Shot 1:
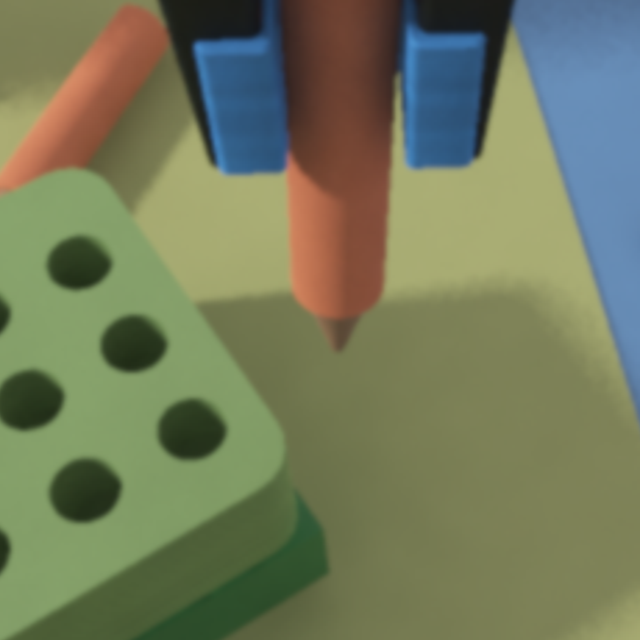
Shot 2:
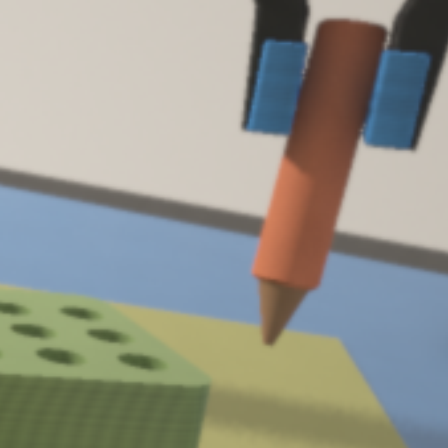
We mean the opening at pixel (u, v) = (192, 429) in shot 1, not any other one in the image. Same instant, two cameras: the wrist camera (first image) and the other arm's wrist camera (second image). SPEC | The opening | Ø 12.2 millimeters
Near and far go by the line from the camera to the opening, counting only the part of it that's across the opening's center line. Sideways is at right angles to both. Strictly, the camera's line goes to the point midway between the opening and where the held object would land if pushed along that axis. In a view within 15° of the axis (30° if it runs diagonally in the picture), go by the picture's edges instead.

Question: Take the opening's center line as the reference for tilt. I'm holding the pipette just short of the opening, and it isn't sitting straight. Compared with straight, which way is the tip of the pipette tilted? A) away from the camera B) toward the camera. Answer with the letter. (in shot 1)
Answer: B
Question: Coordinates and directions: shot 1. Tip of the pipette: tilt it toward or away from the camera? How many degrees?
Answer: Away, 7°
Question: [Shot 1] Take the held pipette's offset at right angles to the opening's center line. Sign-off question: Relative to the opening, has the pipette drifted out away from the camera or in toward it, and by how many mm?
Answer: Out away from the camera, 6.2 mm
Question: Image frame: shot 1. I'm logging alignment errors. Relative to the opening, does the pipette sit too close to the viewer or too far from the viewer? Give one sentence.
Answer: It sits too far from the viewer.
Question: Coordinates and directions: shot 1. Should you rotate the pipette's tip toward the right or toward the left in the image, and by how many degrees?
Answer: Toward the right, 4°
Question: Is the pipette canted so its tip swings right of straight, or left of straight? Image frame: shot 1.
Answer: Left
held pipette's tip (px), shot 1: [337, 347]
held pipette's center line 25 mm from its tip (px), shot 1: [338, 244]
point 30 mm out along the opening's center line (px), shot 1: [160, 338]
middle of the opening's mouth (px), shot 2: [143, 361]
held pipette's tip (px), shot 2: [267, 344]
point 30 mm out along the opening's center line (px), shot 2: [164, 245]
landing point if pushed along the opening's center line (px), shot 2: [261, 374]
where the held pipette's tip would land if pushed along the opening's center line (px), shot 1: [339, 369]
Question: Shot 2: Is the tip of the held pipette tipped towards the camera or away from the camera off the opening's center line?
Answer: towards
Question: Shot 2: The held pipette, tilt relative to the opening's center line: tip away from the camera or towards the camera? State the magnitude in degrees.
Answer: 8° towards
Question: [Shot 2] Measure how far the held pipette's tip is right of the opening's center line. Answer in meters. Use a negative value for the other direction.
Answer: 0.0263
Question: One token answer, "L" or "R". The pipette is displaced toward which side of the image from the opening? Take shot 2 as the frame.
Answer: R
